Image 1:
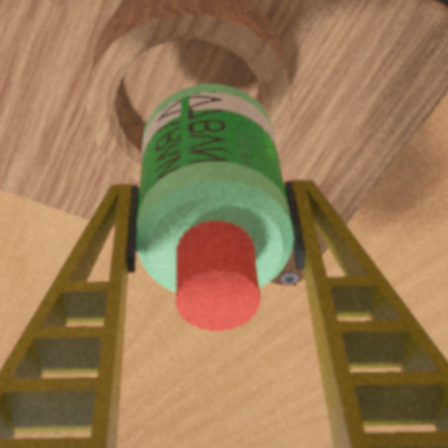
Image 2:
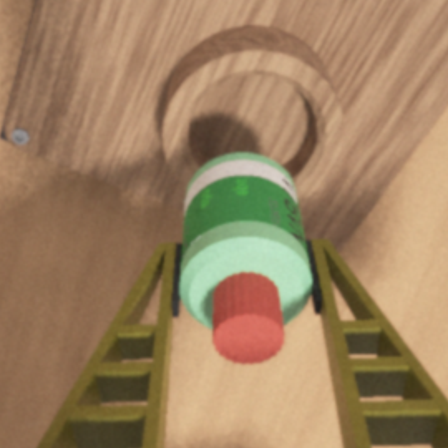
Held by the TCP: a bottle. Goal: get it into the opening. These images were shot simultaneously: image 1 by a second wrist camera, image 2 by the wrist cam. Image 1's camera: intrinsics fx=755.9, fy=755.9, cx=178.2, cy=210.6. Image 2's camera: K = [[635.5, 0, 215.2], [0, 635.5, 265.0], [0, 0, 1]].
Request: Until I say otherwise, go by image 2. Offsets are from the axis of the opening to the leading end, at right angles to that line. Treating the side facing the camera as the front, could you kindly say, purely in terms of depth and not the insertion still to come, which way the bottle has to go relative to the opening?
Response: Toward the front

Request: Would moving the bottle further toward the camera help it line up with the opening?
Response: Yes

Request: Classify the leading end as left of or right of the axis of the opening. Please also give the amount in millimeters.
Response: Left, 4 mm

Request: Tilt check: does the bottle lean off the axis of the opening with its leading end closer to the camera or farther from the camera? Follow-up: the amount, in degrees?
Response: Closer, 1°
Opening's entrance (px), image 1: (189, 111)
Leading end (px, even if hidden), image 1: (208, 137)
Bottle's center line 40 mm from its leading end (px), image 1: (215, 267)
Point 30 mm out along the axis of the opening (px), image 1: (190, 190)
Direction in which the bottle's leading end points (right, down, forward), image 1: [0.00, -0.61, 0.79]
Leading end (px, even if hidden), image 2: (240, 197)
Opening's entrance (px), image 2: (253, 140)
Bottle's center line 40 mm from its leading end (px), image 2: (247, 311)
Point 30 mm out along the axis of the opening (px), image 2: (259, 204)
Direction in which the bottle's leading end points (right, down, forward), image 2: [0.00, -0.63, 0.77]
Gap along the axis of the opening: 19 mm
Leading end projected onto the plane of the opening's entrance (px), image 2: (238, 158)
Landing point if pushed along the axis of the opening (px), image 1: (205, 91)
